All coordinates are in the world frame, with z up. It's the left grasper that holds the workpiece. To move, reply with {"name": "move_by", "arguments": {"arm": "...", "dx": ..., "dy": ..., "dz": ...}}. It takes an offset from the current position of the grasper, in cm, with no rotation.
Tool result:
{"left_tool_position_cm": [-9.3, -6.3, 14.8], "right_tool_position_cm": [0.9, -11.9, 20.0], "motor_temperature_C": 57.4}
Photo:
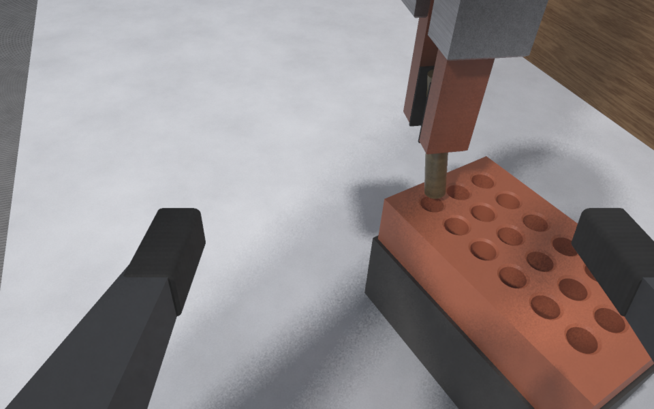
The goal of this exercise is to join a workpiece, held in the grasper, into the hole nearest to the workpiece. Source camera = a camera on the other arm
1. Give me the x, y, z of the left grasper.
[-9.3, -6.3, 14.8]

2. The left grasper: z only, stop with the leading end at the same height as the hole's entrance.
{"name": "move_by", "arguments": {"arm": "left", "dx": 0.0, "dy": 0.0, "dz": -0.7}}

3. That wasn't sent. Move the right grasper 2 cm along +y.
{"name": "move_by", "arguments": {"arm": "right", "dx": 0.0, "dy": 2.0, "dz": 0.0}}
